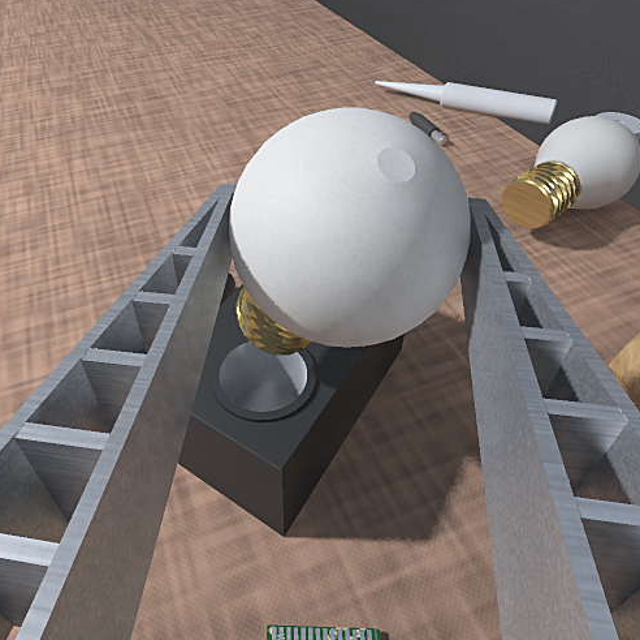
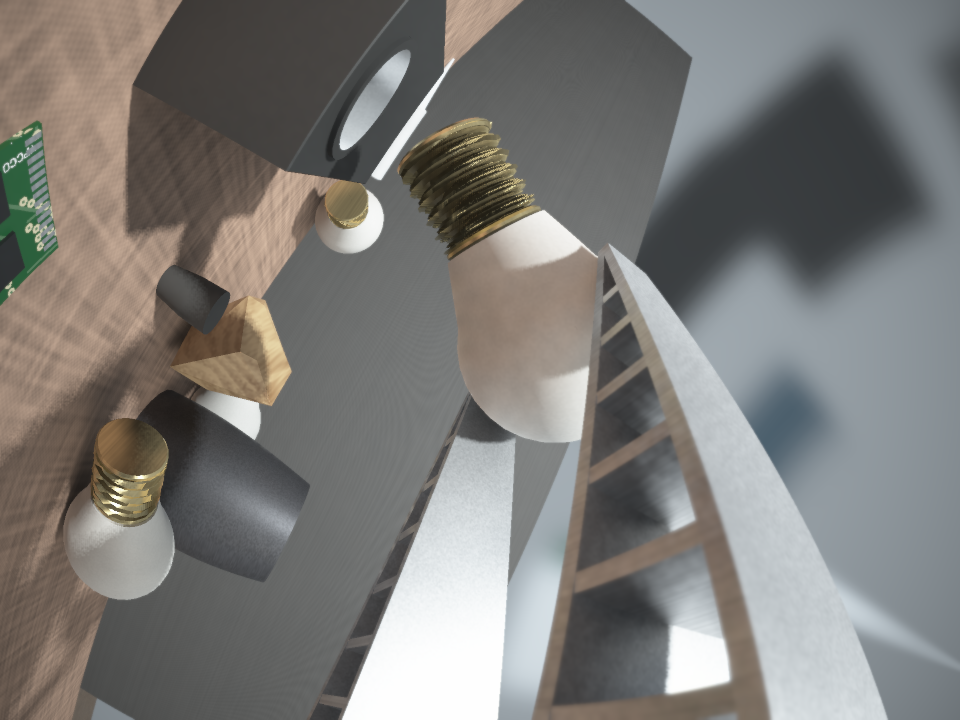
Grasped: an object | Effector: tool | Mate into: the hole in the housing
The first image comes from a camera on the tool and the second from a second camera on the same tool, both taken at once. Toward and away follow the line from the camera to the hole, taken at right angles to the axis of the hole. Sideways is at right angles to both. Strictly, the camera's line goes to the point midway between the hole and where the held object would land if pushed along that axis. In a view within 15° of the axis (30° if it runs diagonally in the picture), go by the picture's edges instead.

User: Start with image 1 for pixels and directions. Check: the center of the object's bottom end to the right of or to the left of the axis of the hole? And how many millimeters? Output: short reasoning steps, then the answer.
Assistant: Leading end at [278, 313], hole at [263, 373]
Gap along the axis ≈ 17.8 mm
Pushed straight in, it lands at [279, 352]
Its miss has a component of 17.4 px to the right
Scale that way ≈ 3.24 px/mm
Offset = 17.4 / 3.24 = 5.4 mm
Final answer: right, 5.4 mm

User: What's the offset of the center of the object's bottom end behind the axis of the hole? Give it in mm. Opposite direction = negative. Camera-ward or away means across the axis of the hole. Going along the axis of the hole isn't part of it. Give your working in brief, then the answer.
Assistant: Image 1: leading end at [278, 313], hole at [263, 373]
Image 2: leading end at [442, 145], hole at [375, 99]
Let g be the gap along the axis, d the offset away from image 1's camera, and s the offset to the right in image 1
s ≈ 5.4 mm
In image 1 it looks 16.7 mm out along the axis: 0.6 g + 0.8 d - 0.02 s = 16.7
In image 2 it looks 19.5 mm out along the axis: 0.97 g + 0.2 d + 0.12 s = 19.5
Solving: g = 17.9 mm, d = 7.6 mm
Final answer: 7.6

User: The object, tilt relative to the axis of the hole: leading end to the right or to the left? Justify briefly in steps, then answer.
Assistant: Leading end at [278, 313]
50 mm back along its center line: [336, 240]
If it were straight, that would be at [274, 165]
The difference has a component of 55.0 px to the right
At about 4.53 px/mm, that's 55.0 / 4.53 = 12.1 mm
Its rear end leans asin(12.1 / 50) = 14° that way, so its leading end points to the left
Final answer: left

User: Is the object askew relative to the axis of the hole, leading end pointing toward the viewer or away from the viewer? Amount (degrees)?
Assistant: away, 25°
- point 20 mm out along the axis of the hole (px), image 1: [260, 329]
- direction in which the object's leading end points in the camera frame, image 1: [-0.21, 0.40, 0.89]
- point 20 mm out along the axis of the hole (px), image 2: [450, 146]
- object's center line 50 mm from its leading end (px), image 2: [544, 325]
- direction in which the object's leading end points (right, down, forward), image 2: [-0.49, -0.86, -0.16]
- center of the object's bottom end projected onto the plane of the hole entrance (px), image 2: [381, 107]

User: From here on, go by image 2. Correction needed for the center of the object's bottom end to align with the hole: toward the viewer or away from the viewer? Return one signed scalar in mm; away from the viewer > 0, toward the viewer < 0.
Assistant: -9.3

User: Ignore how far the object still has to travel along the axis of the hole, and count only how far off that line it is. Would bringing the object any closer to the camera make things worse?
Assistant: No
